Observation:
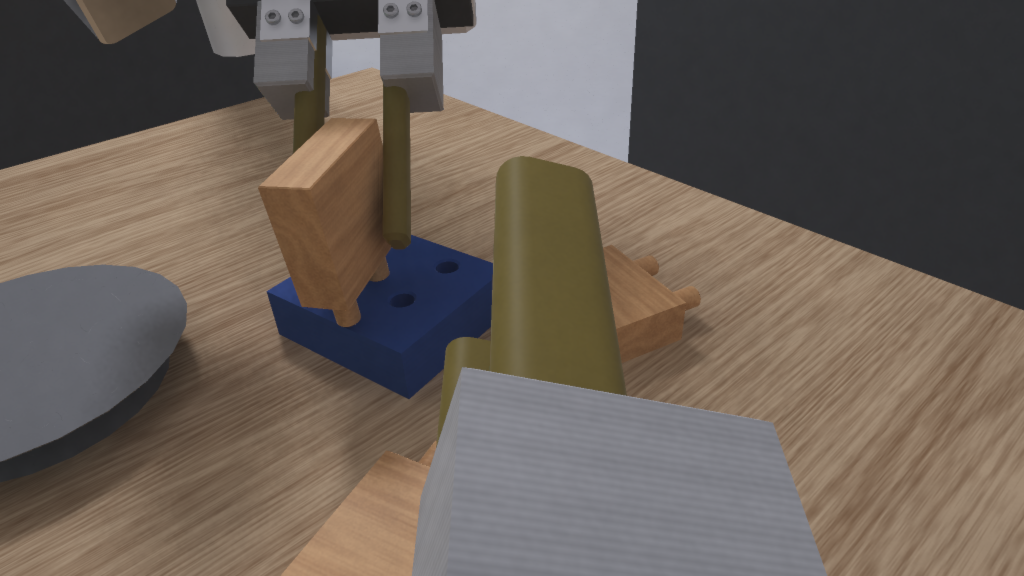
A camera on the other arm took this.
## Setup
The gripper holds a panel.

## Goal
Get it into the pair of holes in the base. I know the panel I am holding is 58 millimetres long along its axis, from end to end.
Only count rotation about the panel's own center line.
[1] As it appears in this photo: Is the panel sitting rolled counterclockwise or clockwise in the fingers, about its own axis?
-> clockwise

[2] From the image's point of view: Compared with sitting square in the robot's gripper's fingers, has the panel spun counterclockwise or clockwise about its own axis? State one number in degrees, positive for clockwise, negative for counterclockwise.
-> 15
